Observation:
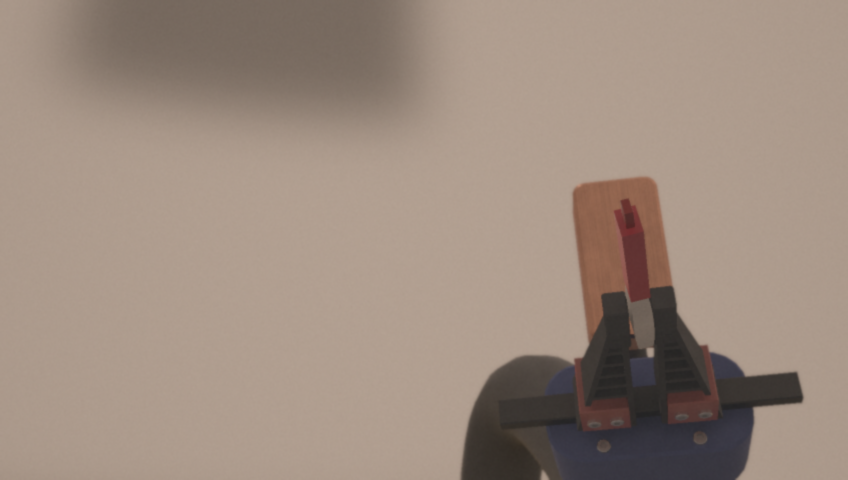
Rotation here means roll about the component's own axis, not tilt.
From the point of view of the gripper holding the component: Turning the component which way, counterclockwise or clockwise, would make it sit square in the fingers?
Counterclockwise
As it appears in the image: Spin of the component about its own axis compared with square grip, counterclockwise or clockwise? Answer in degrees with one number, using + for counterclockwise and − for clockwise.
8
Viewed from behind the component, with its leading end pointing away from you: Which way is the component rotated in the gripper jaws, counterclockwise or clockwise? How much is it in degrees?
Clockwise, 8°
